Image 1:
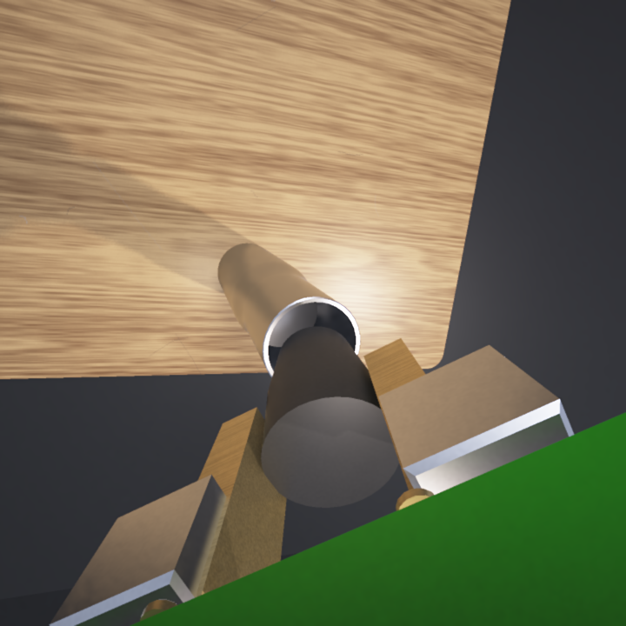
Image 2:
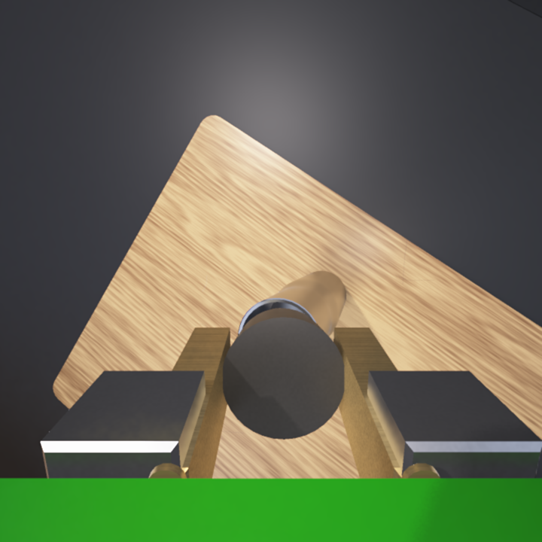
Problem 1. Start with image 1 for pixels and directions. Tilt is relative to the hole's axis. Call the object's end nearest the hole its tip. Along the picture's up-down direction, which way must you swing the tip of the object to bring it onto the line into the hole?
Downward
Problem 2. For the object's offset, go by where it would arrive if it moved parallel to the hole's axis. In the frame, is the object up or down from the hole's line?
It's down from the line in the frame.
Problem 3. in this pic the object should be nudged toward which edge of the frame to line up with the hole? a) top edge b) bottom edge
a
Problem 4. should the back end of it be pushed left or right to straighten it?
right
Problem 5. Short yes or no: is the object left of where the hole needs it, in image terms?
Yes
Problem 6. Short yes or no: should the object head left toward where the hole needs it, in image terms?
No
